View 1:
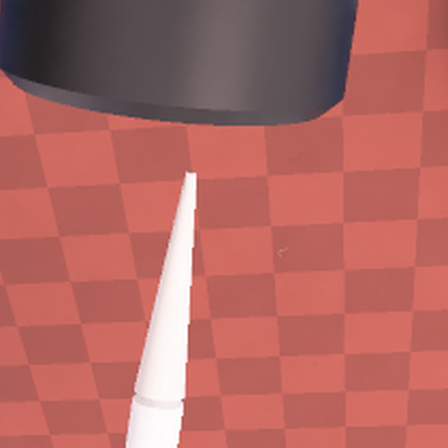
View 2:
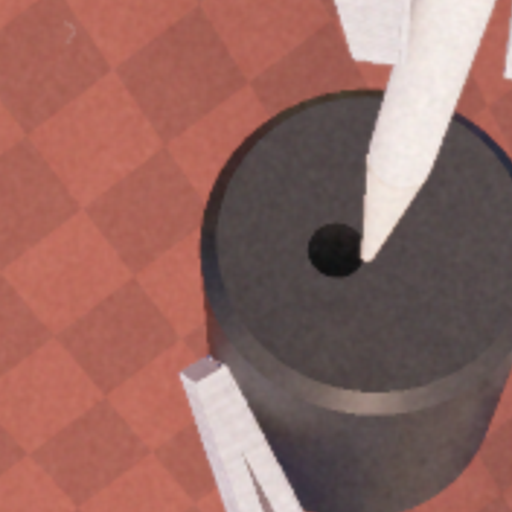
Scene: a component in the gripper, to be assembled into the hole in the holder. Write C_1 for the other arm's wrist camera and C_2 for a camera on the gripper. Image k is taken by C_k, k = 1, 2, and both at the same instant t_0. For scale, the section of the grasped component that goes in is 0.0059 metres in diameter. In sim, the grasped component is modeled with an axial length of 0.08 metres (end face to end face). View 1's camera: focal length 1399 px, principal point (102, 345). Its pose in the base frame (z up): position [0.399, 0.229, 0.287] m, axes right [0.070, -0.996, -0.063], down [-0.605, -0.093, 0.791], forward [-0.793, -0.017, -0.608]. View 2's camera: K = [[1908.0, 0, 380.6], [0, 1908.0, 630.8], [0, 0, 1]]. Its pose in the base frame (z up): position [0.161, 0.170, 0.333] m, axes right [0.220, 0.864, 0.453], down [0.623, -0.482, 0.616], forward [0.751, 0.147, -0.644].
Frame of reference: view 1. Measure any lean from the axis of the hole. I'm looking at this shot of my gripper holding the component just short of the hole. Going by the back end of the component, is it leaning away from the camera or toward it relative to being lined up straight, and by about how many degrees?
Toward the camera, 4°

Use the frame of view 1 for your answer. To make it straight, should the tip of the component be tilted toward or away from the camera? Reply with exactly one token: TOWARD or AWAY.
TOWARD

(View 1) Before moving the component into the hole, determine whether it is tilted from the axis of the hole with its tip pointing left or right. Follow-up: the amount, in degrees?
Right, 2 degrees

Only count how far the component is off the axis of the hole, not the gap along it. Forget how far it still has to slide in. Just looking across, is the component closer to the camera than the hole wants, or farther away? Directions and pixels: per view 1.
closer

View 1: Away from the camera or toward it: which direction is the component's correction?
Away from the camera.
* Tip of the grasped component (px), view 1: (191, 172)
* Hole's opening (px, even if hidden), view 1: (203, 94)
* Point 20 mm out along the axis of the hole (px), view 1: (183, 264)
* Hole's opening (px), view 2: (336, 250)
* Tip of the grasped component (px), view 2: (367, 255)
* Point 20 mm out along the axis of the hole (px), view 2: (343, 173)
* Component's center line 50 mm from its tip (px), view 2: (438, 44)
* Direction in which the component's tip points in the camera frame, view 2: [-0.12, 0.15, 0.98]
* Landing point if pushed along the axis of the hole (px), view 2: (363, 283)
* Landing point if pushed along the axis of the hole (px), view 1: (199, 101)

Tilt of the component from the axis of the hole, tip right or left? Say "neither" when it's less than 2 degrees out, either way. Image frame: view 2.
Left

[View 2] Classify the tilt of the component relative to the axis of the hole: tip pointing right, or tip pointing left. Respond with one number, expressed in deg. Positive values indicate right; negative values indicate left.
-4
